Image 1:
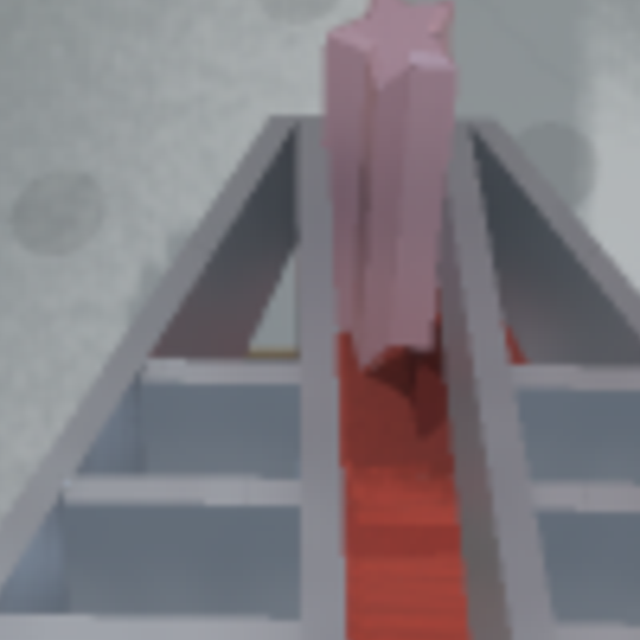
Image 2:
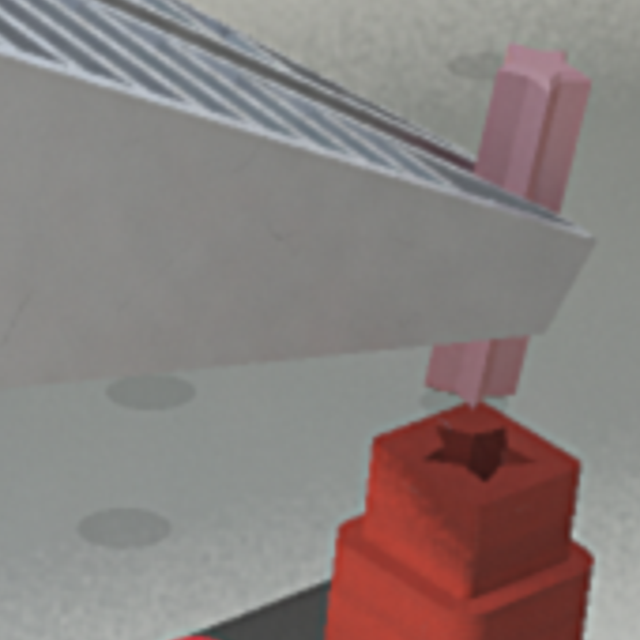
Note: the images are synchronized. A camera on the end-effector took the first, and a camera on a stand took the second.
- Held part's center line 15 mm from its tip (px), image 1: [387, 184]
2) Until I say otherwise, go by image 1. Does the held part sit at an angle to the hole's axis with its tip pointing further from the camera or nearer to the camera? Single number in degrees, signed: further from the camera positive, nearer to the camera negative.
-2.6
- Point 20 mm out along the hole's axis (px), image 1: [430, 208]
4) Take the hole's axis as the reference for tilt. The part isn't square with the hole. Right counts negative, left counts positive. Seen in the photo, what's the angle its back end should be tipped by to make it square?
5.2°
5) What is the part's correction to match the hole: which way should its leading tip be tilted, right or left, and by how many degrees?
Right, 5.2 degrees
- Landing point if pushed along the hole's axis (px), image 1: [380, 345]
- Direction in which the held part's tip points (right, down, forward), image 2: [-0.24, 0.82, 0.51]
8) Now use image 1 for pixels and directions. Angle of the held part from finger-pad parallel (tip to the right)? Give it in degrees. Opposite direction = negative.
0.0
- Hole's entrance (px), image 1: [441, 372]
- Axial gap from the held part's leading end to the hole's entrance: 3 mm
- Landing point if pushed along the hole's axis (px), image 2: [462, 424]
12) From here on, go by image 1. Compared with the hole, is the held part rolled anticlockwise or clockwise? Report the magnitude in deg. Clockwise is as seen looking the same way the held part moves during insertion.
0.0°
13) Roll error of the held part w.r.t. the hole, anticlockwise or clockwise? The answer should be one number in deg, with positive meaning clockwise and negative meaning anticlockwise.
0.0
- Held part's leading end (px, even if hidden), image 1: [378, 319]
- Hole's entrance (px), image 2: [477, 451]
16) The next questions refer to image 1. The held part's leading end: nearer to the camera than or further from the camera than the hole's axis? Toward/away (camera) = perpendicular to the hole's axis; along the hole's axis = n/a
Further
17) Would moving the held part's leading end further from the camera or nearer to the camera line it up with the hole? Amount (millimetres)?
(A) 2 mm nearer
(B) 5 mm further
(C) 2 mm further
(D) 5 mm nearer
A
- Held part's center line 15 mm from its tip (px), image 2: [504, 226]
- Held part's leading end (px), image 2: [466, 387]
